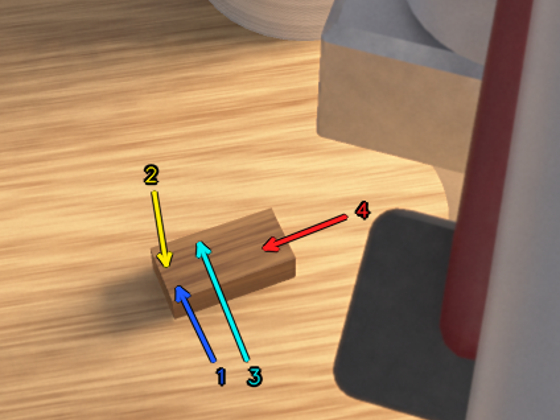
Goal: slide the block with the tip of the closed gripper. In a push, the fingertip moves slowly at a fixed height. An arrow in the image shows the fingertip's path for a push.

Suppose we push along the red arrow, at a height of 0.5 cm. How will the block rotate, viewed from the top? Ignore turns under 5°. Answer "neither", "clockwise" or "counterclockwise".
neither
